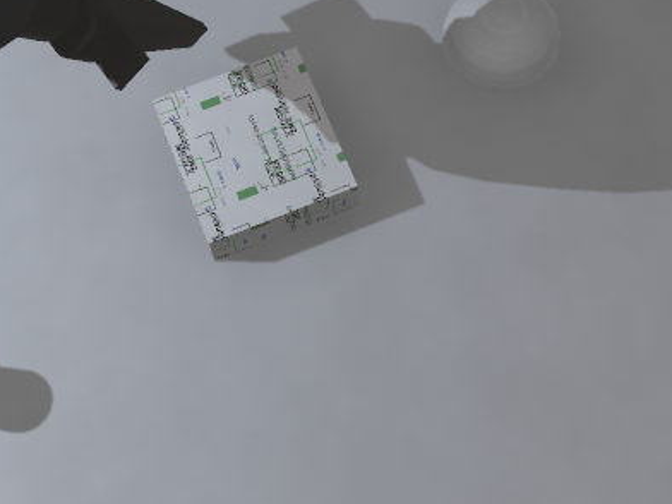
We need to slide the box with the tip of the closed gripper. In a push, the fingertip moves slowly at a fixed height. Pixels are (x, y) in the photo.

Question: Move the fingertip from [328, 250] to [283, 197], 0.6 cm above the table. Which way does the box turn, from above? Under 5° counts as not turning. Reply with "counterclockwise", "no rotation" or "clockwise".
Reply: no rotation
